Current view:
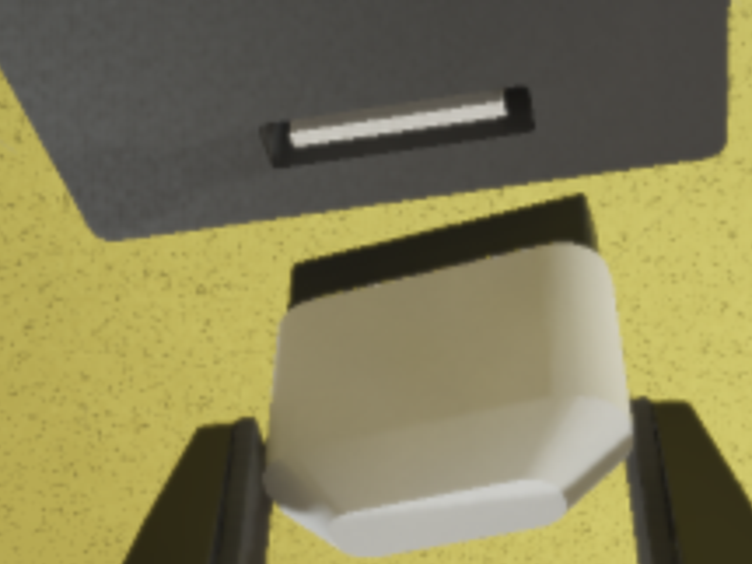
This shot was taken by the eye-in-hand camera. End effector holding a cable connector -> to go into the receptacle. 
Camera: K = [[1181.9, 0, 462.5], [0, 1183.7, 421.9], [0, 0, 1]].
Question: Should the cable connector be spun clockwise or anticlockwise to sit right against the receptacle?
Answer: clockwise
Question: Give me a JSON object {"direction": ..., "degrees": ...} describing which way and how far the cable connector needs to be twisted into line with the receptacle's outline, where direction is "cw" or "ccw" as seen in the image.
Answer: {"direction": "cw", "degrees": 8}
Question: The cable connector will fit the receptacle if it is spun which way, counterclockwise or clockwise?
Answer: clockwise
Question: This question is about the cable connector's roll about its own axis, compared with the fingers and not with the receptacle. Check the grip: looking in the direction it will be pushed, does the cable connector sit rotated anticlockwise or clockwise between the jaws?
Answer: It sits rotated anticlockwise between the jaws.
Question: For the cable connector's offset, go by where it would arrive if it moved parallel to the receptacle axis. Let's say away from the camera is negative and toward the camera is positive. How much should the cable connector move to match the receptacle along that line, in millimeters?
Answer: -2.3 mm
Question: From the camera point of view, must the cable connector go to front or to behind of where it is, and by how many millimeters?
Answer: To behind, 2.3 mm
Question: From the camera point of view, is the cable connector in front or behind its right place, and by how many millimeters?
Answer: In front, 2.3 mm
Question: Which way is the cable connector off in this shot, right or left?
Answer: It's off to the right.
